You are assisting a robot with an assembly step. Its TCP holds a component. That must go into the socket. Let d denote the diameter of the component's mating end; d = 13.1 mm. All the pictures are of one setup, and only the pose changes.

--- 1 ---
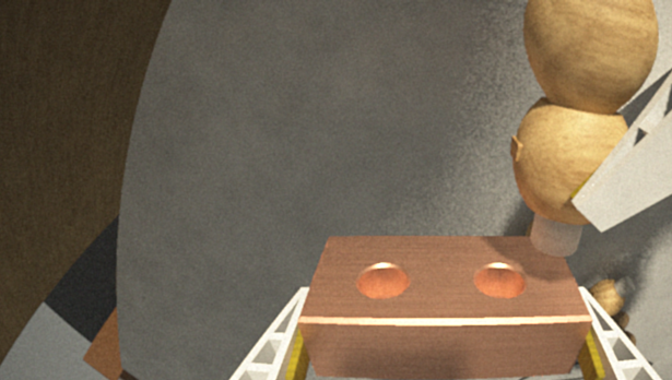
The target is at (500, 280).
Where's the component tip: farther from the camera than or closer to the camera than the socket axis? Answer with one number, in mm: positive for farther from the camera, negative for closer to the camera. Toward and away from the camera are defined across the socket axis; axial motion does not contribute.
+6.6
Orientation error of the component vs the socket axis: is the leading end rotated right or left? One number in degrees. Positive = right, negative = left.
-1
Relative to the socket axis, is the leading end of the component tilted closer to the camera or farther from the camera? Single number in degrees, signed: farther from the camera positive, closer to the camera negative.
-2
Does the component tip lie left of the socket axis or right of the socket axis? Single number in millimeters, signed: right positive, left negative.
+12.4
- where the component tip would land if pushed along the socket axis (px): (546, 274)
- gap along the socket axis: 10.8 mm

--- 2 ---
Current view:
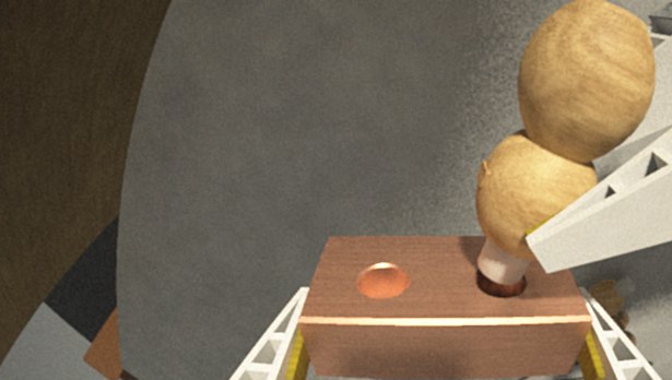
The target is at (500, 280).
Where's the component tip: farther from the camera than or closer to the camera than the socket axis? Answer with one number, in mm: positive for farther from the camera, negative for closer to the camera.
+2.2
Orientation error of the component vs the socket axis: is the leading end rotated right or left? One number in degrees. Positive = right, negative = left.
-15
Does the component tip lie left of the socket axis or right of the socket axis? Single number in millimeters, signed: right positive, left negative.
-0.8
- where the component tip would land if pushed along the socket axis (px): (498, 274)
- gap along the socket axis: 1.8 mm

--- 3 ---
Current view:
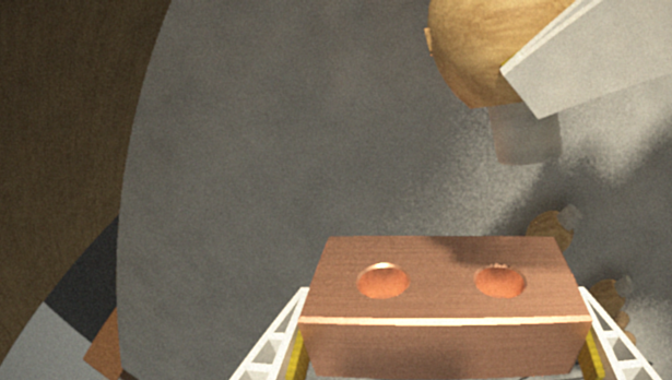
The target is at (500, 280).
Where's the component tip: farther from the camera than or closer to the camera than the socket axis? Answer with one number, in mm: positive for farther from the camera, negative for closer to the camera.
-10.4
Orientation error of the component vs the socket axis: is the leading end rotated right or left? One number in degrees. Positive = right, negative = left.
+15
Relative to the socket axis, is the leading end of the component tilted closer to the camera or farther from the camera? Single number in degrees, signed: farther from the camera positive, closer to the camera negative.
-8
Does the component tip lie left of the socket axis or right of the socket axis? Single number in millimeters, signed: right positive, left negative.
+2.8
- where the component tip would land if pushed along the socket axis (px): (506, 307)
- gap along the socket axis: 39.4 mm

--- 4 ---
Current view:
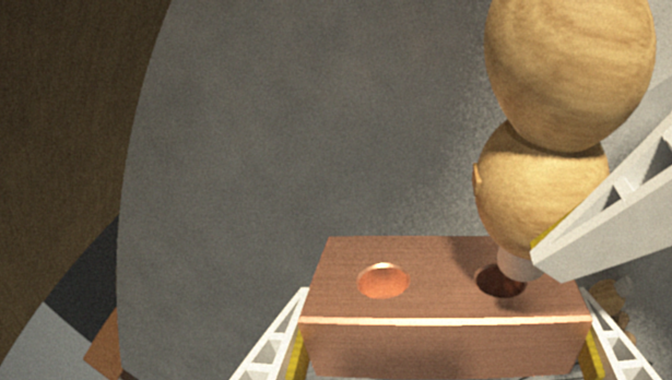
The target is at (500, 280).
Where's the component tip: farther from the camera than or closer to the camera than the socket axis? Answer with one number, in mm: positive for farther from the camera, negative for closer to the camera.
-1.4
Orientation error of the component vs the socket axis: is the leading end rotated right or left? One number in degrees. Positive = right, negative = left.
-3
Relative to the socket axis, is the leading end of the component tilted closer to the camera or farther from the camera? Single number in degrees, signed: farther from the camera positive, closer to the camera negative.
+10
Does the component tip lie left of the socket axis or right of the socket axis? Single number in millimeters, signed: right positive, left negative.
+4.7
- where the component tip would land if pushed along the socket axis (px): (516, 286)
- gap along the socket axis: 7.7 mm

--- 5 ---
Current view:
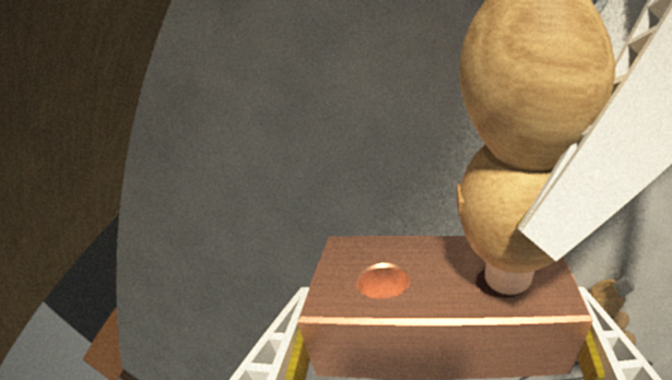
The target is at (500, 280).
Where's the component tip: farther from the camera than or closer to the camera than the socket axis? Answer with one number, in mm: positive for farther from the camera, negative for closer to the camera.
+0.6
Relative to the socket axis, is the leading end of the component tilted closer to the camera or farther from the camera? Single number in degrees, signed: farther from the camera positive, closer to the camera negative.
+6
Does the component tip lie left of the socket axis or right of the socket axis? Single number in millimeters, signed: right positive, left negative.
+2.0
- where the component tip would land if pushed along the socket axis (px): (507, 279)
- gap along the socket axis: 0.8 mm

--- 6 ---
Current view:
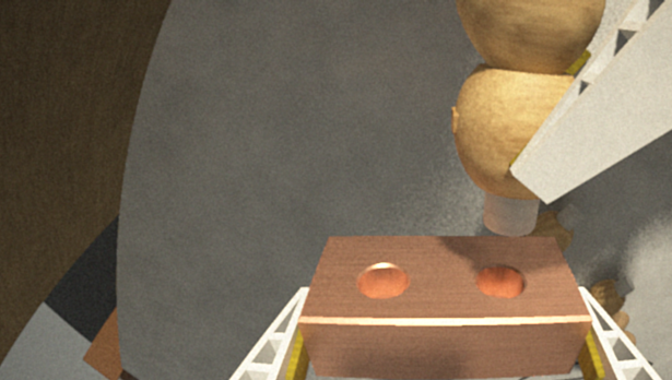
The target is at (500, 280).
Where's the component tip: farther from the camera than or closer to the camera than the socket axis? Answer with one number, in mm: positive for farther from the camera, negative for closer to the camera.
0.0
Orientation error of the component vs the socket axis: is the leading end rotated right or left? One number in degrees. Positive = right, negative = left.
0
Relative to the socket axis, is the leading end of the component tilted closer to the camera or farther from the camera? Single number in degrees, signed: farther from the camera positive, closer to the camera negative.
0
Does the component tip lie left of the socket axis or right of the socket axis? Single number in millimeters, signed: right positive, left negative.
0.0
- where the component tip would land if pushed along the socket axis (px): (500, 280)
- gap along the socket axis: 18.2 mm

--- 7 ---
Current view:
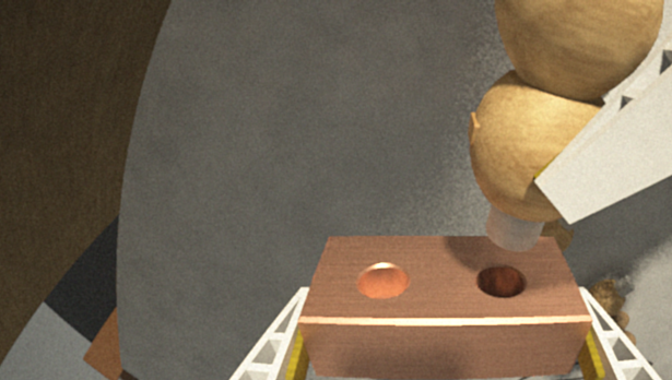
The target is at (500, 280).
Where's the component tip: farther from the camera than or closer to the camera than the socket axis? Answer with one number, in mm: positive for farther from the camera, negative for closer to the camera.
-3.0
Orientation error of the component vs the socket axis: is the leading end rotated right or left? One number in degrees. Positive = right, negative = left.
-8
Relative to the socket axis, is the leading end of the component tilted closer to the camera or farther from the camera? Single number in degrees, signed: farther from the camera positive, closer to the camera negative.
+5
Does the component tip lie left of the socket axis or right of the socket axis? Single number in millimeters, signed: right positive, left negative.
+0.9
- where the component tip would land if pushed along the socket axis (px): (502, 287)
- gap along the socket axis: 16.9 mm

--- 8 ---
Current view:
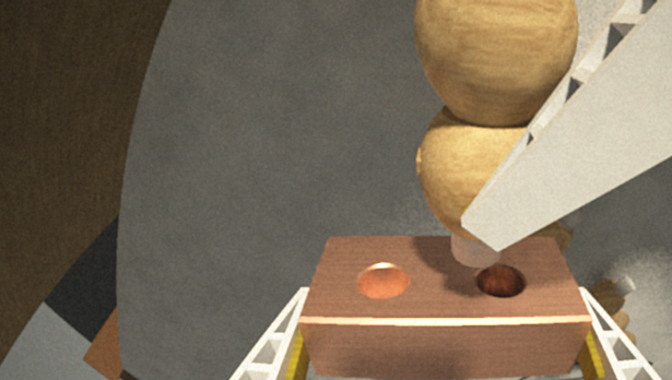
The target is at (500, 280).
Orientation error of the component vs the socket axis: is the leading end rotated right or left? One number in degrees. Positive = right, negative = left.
-1
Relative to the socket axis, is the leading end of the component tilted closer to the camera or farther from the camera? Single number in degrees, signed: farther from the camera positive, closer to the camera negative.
+6
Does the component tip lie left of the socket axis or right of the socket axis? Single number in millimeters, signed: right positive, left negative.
-7.3
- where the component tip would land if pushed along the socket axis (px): (473, 278)
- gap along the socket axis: 9.2 mm
